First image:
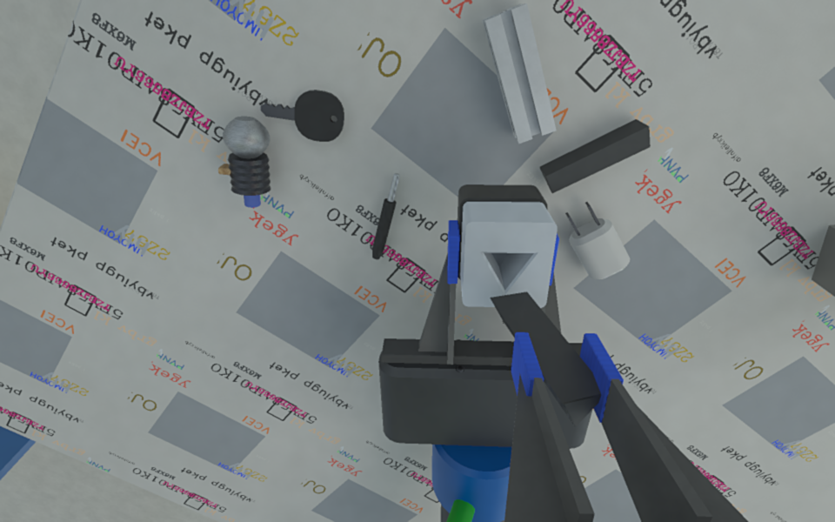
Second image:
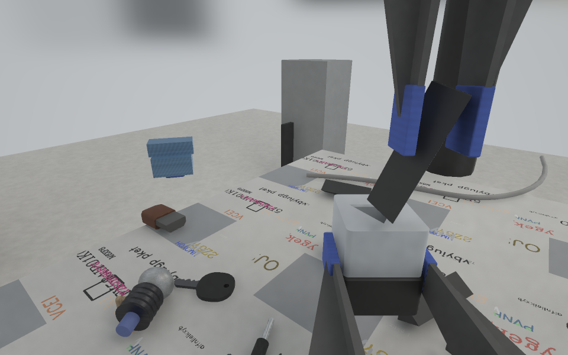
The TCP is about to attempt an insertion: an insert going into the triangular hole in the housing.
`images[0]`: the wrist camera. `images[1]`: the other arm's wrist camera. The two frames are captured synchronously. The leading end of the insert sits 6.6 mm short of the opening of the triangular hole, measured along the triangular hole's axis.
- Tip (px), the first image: (506, 303)
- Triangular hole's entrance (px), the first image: (507, 266)
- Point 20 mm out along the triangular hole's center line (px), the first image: (514, 290)
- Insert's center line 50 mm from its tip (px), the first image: (570, 391)
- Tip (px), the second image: (386, 211)
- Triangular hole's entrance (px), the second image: (376, 210)
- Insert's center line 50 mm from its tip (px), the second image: (447, 108)
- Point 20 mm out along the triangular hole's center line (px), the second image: (380, 173)
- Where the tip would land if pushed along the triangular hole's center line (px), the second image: (384, 224)
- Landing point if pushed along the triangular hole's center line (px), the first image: (504, 295)

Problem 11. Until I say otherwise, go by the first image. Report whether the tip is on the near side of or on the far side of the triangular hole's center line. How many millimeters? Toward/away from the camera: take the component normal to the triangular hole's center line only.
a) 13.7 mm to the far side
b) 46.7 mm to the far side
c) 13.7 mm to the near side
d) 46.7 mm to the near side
a

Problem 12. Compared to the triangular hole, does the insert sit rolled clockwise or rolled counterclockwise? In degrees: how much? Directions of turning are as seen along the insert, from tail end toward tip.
Clockwise, 1.9°

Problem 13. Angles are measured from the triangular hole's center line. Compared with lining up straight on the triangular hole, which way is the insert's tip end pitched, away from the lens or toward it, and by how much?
Toward the lens, 12.6°

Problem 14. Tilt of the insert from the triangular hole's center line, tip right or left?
Left

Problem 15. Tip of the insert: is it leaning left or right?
Left.

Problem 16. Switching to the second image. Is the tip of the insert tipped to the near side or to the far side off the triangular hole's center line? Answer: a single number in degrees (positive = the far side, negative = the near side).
0.2

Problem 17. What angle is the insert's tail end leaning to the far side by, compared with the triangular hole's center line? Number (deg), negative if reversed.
-0.2
